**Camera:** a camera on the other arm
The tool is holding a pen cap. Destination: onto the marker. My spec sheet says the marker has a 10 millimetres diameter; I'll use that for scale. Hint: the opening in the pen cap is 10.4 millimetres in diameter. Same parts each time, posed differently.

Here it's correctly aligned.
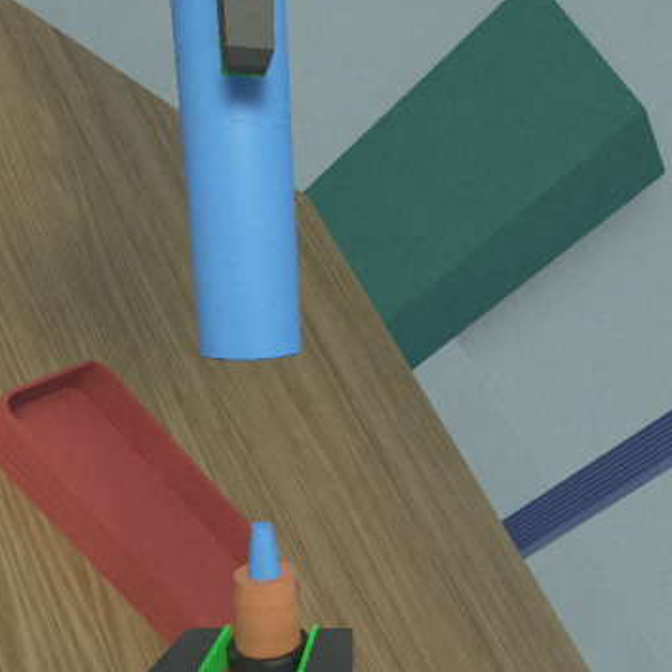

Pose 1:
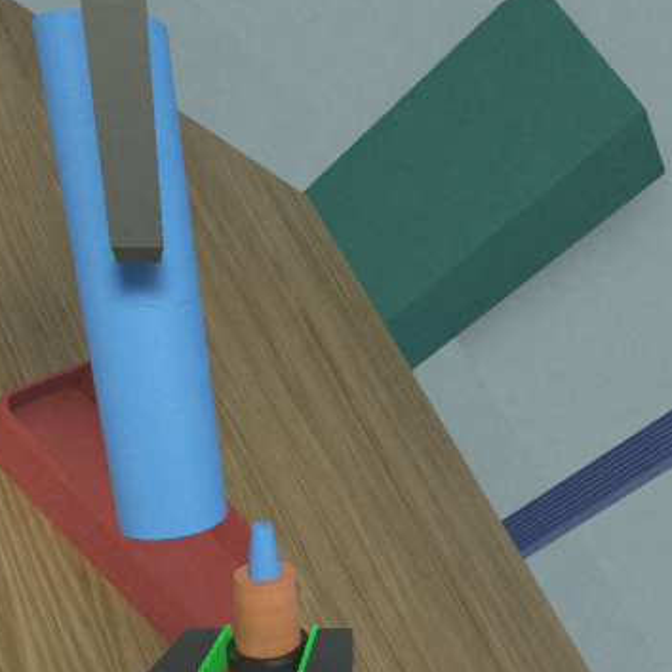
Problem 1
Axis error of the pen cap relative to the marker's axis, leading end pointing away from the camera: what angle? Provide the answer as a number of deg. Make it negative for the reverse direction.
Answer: 0

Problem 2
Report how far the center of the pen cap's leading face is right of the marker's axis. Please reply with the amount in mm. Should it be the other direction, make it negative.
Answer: -11.6
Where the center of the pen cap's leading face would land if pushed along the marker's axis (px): [178, 554]

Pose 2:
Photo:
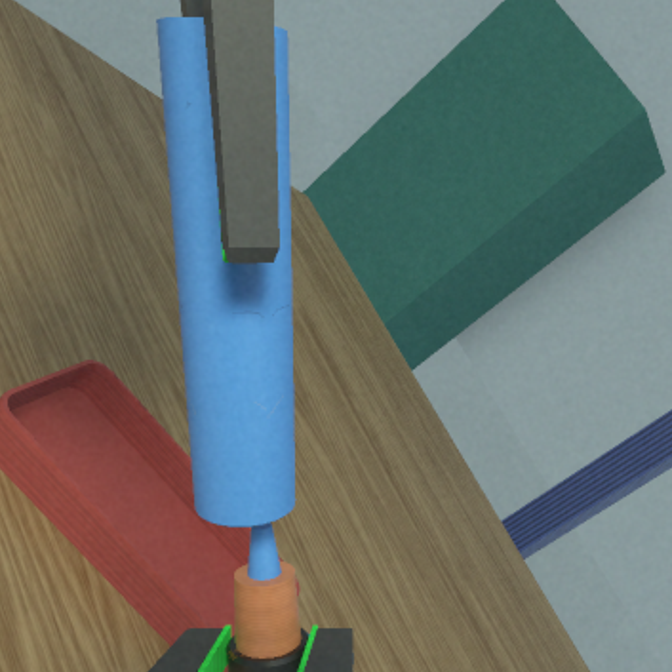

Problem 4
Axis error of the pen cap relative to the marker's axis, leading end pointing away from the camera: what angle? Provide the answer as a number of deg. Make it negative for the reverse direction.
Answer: 8

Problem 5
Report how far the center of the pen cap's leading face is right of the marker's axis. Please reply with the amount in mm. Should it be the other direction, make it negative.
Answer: -2.0
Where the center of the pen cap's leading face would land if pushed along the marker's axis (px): [248, 538]

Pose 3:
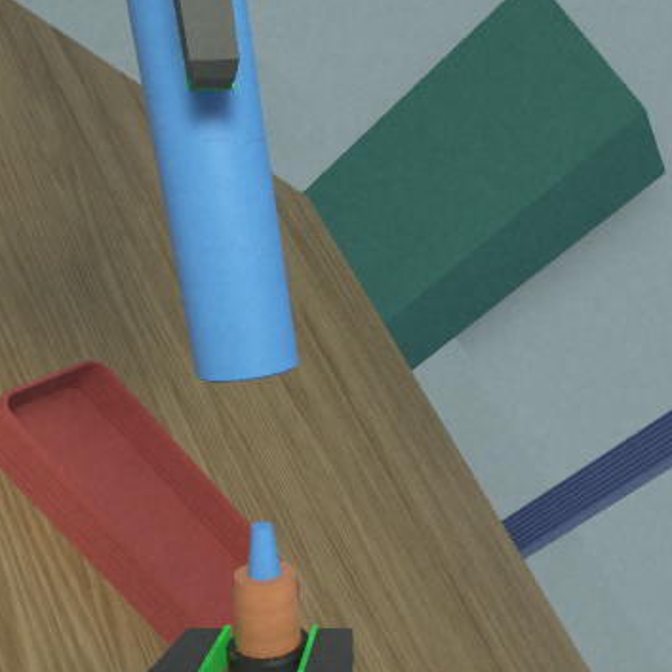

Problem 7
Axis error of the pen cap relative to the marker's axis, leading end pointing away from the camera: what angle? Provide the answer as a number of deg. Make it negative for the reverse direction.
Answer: 0

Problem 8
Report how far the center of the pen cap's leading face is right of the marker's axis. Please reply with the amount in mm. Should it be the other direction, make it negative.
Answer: -0.5
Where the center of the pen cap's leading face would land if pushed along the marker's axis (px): [258, 530]

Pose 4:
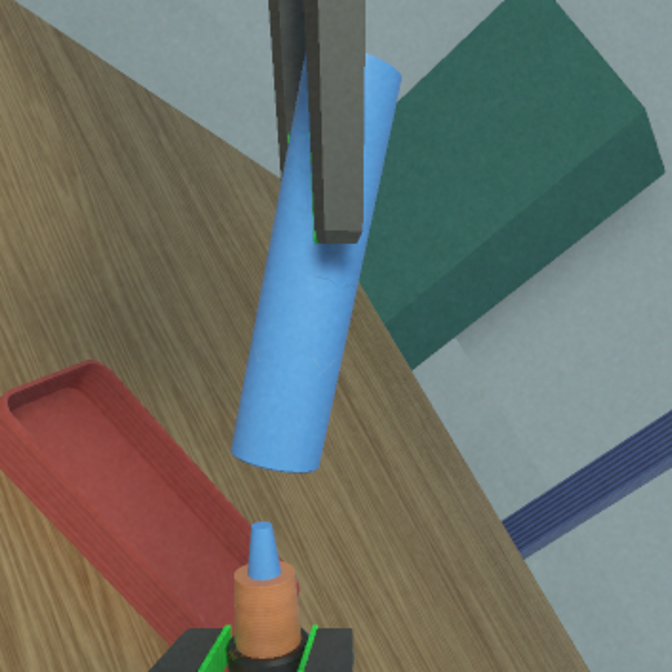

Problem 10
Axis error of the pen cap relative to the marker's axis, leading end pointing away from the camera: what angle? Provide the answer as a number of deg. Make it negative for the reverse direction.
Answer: -2

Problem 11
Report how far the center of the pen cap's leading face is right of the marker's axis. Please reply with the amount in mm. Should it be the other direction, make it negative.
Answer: 2.6
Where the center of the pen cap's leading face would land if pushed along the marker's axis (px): [277, 506]
